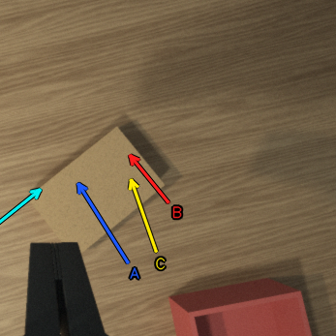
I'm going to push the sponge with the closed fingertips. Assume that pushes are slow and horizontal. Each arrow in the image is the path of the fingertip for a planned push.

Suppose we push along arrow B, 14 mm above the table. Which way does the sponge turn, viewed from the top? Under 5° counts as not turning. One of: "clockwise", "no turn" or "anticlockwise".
anticlockwise
